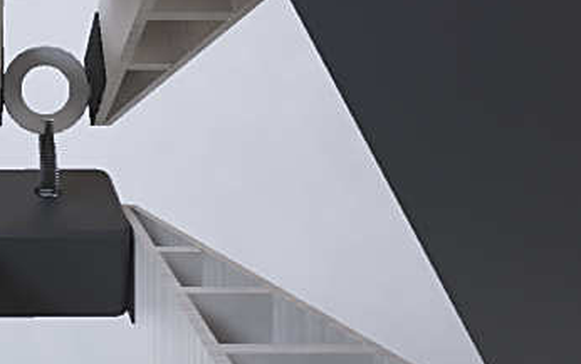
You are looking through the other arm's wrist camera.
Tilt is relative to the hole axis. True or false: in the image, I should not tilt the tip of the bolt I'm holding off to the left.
False
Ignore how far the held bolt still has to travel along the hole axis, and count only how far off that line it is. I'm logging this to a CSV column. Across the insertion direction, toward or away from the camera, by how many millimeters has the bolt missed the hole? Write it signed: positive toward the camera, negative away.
3
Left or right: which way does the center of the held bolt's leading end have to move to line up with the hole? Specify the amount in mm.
0 mm
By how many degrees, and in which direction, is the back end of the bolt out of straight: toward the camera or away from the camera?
18°, away from the camera
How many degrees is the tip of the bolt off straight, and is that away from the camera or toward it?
18°, toward the camera
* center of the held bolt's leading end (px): x=49, y=194
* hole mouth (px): x=47, y=191
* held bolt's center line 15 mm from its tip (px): x=46, y=116
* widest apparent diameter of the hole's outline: 25 px
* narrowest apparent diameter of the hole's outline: 11 px
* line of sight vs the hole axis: 65 degrees
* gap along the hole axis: 1 mm
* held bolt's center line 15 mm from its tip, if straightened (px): x=50, y=120
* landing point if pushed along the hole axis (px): x=49, y=198
